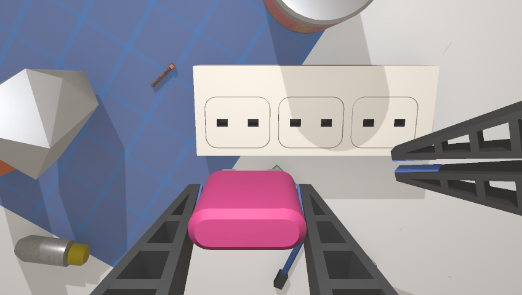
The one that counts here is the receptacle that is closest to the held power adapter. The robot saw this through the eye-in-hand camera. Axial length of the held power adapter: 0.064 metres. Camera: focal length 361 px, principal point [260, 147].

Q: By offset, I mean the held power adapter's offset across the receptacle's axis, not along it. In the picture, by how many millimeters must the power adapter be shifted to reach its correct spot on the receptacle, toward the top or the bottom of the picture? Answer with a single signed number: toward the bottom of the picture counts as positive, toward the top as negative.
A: -10 mm
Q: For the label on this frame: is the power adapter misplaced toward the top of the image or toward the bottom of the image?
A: Bottom
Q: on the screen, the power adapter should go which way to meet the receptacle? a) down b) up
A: b
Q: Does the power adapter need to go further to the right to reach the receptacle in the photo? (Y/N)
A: N
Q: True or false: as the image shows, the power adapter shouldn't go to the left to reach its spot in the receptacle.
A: False
